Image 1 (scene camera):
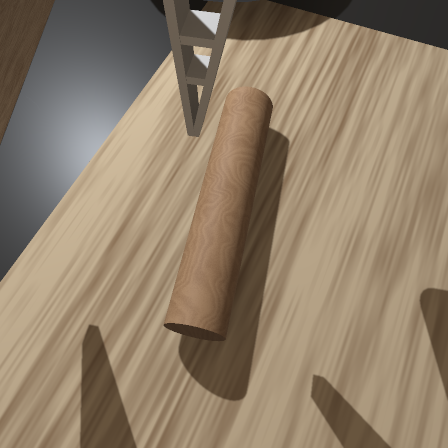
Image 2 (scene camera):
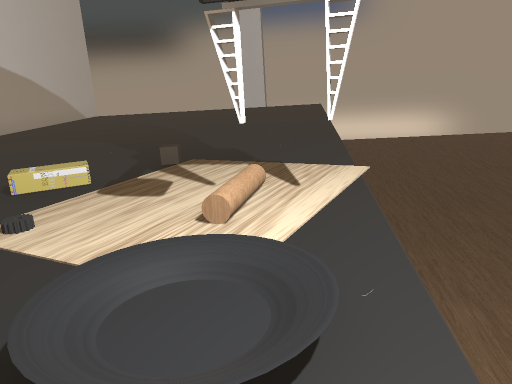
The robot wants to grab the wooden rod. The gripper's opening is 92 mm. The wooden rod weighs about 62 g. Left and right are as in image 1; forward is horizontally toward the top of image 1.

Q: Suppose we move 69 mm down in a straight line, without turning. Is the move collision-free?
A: No.
